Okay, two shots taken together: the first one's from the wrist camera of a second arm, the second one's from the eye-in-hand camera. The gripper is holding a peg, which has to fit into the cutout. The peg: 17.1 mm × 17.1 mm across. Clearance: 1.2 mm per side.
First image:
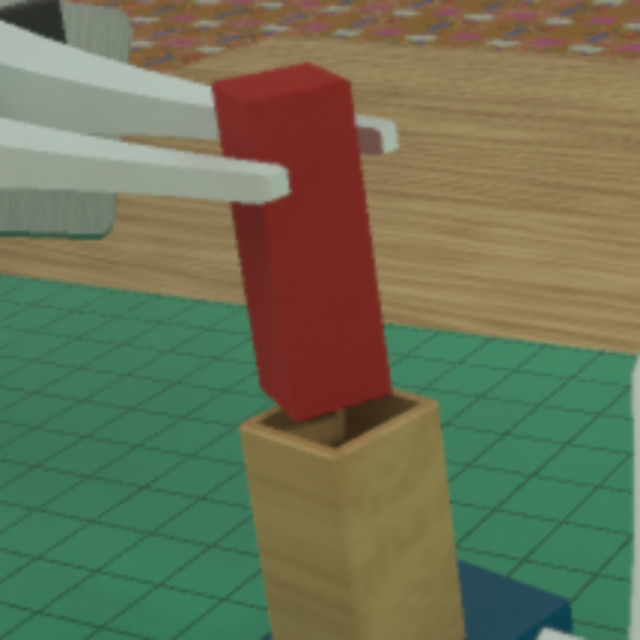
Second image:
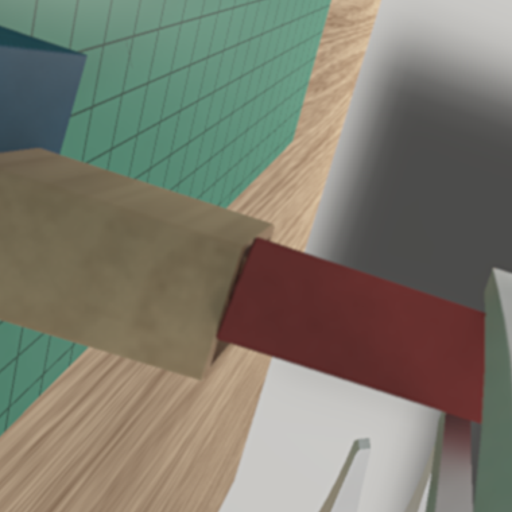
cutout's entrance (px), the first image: (339, 412)
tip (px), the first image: (326, 392)
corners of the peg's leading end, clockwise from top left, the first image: (263, 390), (352, 364), (389, 394), (298, 423)
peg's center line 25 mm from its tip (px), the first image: (305, 254)
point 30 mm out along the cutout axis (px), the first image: (315, 242)
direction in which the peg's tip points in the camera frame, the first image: [0.08, 0.95, 0.31]
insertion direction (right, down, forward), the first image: [0.07, 0.95, 0.31]
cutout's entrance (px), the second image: (242, 297)
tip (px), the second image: (241, 291)
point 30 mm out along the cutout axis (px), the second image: (403, 348)
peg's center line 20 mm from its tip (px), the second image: (355, 328)
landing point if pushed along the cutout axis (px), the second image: (237, 289)
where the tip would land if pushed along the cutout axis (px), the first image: (326, 397)
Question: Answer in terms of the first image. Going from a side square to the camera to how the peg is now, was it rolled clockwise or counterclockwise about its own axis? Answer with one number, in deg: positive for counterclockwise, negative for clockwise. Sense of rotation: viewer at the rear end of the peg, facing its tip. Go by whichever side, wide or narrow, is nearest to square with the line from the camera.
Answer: 18.3
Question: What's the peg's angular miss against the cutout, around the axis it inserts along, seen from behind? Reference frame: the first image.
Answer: 20.7 degrees clockwise
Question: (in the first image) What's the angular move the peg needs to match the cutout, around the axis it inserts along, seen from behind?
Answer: 20.7 degrees counterclockwise
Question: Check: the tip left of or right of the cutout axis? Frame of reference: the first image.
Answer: left
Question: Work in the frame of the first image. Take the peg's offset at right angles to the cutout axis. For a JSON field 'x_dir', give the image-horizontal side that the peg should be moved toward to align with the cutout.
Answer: right
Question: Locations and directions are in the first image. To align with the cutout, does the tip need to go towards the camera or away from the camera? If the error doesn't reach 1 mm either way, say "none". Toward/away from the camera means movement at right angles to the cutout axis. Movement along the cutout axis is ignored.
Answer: towards
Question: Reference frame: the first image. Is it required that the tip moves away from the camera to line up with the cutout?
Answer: no
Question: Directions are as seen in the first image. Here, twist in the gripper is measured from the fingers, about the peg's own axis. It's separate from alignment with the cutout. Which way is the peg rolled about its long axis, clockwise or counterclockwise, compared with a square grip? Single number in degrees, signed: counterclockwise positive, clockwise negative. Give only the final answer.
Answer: -26.6
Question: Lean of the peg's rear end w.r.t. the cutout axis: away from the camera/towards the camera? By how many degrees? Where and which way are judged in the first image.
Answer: 0.4° towards
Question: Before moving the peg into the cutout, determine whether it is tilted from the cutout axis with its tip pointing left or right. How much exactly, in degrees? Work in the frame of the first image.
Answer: 0.5° right
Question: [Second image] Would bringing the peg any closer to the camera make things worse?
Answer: Yes
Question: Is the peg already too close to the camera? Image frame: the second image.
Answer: Yes
